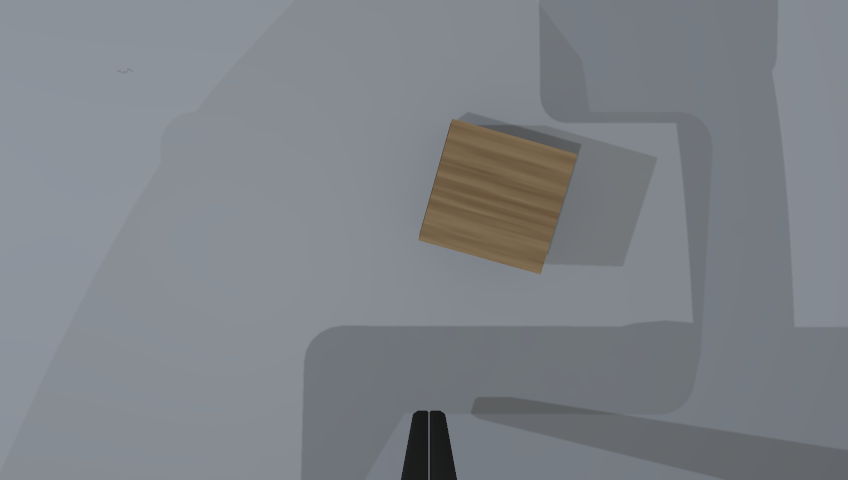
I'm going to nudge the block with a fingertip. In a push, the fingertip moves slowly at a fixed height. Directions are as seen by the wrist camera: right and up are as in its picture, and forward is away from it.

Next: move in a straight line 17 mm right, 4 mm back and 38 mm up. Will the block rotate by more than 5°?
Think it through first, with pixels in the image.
The push goes from [429, 418] to [522, 215].
In the image, it goes mostly up.
The center of mass is at [493, 196].
The push's line passes right of the center of mass.
Pushing up, right of the center of mass, turns it counterclockwise.
Answer: Yes.
